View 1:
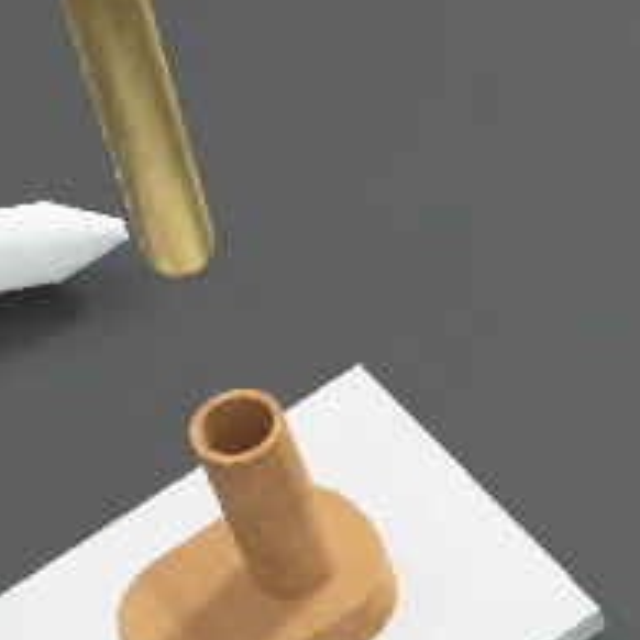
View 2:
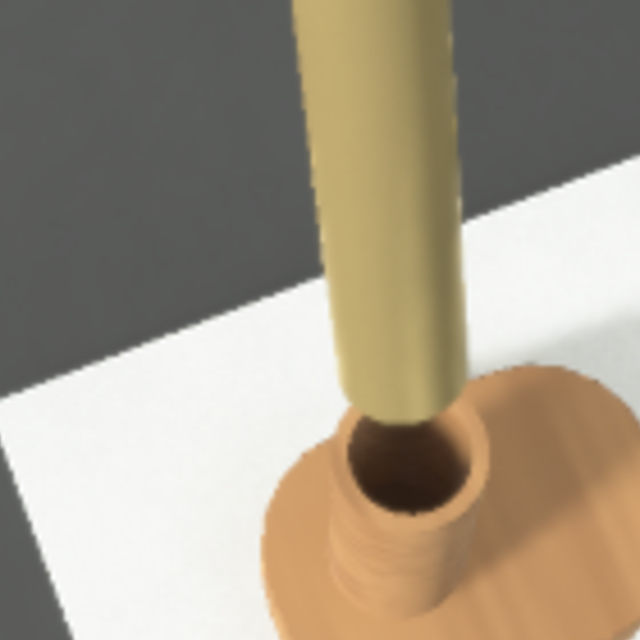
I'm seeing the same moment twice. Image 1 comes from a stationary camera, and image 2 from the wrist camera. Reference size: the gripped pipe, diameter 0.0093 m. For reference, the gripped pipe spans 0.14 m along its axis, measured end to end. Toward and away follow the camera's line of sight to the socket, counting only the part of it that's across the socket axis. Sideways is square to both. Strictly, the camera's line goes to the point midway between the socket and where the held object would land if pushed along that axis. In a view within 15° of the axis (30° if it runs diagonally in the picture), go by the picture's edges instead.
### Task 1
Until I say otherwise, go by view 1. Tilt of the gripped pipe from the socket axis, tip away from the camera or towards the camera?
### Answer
away
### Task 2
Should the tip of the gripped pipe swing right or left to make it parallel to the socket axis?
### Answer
right
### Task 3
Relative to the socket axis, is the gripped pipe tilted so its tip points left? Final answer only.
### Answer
yes
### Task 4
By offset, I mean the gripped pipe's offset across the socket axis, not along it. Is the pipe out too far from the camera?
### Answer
Yes
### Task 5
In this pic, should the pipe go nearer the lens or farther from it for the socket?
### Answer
Nearer
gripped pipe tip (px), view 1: (178, 242)
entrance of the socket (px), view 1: (236, 425)
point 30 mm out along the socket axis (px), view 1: (175, 280)
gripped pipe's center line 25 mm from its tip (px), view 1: (150, 150)
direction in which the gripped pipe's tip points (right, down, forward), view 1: [-0.11, 0.35, 0.93]
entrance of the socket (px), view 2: (410, 453)
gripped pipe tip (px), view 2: (403, 367)
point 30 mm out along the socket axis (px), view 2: (426, 335)
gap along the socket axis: 33.0 mm
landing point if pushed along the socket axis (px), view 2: (388, 494)
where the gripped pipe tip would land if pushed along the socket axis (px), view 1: (245, 404)
